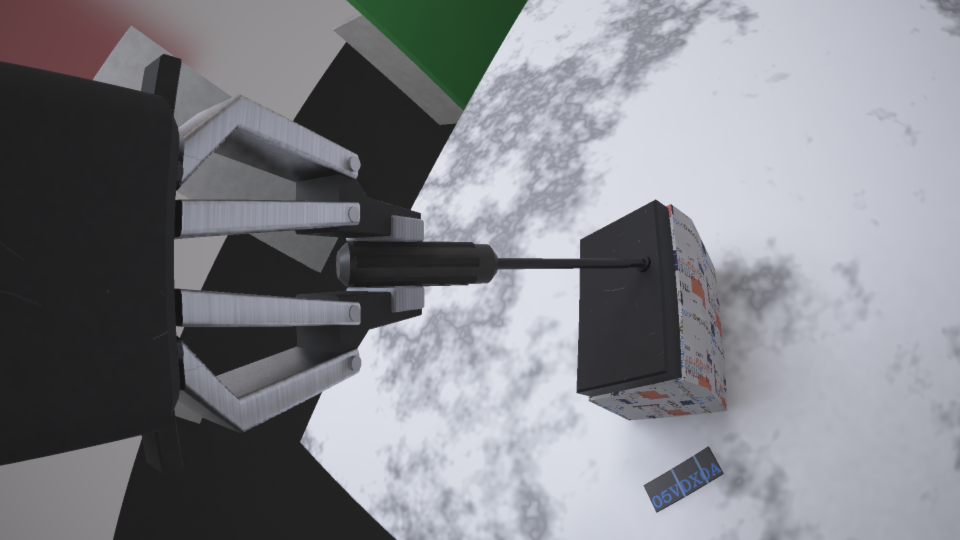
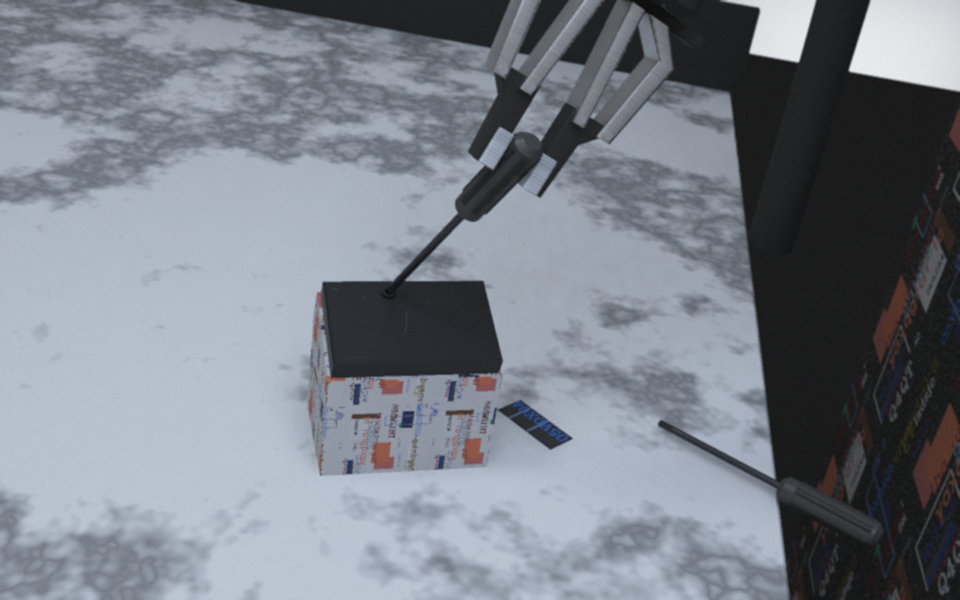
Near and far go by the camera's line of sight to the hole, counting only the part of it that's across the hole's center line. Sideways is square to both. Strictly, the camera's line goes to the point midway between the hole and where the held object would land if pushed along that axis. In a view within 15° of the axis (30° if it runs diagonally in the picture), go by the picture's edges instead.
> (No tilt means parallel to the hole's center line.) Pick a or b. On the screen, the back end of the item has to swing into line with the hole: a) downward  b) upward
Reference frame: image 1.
b
